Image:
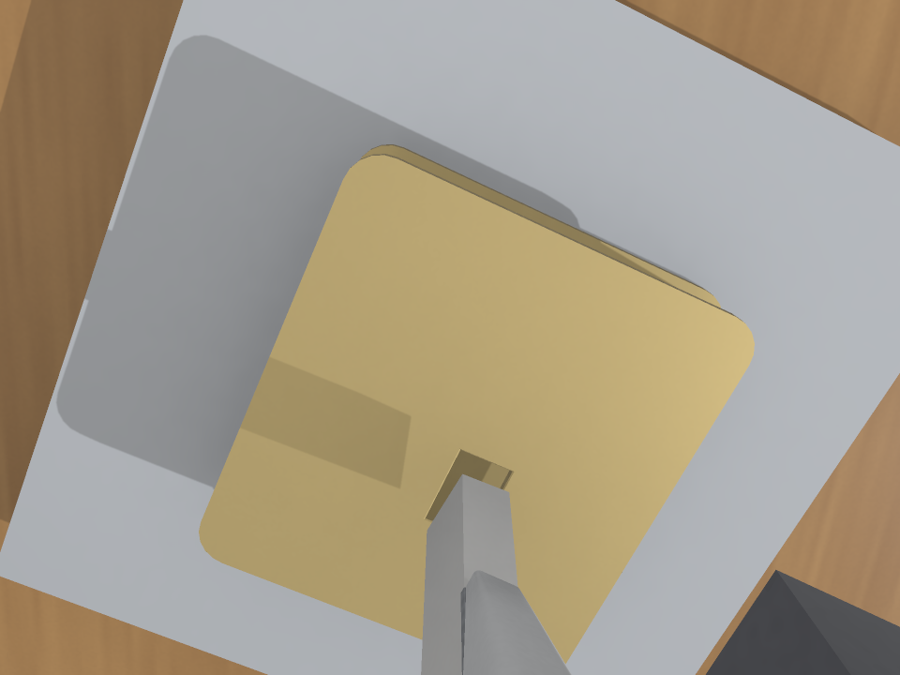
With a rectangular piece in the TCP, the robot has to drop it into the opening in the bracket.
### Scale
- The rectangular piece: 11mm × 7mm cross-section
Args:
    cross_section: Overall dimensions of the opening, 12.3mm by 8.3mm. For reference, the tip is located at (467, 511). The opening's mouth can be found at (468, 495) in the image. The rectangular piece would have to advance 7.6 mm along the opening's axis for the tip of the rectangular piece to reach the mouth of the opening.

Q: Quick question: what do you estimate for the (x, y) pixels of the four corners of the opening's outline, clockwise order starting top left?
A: (460, 450), (512, 472), (476, 539), (425, 518)

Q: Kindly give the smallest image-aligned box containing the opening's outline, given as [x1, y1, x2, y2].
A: [425, 450, 512, 539]

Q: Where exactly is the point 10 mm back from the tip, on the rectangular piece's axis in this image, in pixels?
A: (468, 565)

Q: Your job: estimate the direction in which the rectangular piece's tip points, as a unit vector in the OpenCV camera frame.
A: [0.00, -0.49, 0.87]

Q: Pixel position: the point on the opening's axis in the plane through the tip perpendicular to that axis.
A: (469, 523)

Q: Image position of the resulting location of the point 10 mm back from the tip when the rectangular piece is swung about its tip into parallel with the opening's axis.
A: (468, 552)

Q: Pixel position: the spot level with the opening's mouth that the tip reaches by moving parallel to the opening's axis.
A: (466, 484)

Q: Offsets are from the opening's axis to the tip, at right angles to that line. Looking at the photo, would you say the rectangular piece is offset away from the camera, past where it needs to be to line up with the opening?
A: No

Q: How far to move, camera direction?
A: 2 mm away from the camera.

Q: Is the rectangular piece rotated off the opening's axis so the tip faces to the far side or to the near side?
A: Near side

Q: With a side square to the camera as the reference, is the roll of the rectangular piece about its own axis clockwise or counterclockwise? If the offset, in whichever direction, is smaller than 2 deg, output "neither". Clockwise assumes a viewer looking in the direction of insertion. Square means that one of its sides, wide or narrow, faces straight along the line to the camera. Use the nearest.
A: Clockwise

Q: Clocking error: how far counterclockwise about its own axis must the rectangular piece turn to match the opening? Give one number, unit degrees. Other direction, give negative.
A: 1

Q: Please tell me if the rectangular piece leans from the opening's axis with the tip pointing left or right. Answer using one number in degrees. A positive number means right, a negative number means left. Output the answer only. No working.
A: 0
